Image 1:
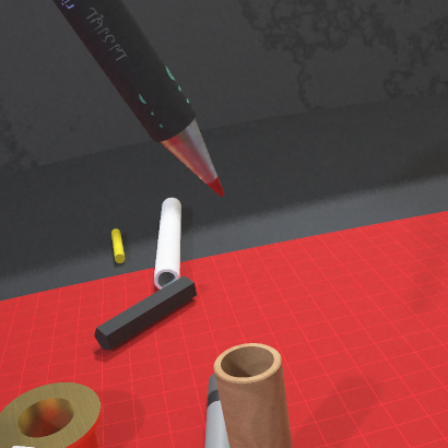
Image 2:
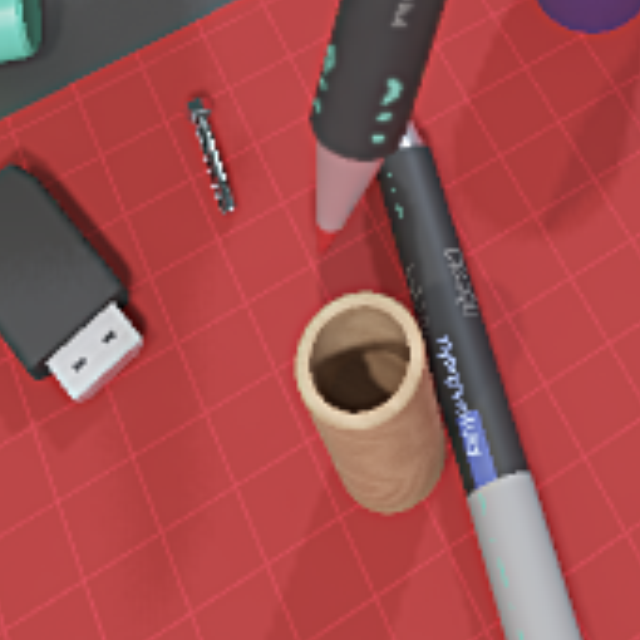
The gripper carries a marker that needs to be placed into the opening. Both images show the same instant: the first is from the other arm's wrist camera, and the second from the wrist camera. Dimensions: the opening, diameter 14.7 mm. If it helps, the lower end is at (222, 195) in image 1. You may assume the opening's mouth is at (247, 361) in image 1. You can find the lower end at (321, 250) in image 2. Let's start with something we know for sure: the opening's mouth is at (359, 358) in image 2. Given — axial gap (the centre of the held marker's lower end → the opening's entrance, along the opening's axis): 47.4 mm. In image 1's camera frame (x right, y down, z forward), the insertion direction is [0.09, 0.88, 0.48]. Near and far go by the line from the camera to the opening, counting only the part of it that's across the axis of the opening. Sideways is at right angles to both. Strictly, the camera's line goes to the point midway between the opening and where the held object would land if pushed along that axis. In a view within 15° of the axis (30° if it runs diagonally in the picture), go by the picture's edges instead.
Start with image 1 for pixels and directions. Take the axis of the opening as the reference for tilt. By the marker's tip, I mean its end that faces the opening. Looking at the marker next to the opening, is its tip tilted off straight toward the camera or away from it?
Its tip is tilted off away from the camera.
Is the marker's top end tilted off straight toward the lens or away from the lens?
Toward the lens, 14.0 degrees.
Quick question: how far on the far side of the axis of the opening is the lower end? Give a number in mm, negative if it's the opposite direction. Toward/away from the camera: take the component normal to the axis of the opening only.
1
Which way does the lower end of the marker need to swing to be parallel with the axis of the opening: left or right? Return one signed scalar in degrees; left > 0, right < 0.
22.8
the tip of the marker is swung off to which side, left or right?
right
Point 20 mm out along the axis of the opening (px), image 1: (237, 297)
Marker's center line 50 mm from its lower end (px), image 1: (102, 21)
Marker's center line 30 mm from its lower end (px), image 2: (373, 70)
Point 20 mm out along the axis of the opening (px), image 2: (344, 315)
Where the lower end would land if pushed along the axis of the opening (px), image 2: (360, 363)
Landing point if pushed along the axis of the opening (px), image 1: (247, 359)
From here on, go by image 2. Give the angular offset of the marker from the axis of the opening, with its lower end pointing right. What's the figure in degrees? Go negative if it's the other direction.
-23.0
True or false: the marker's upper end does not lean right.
false
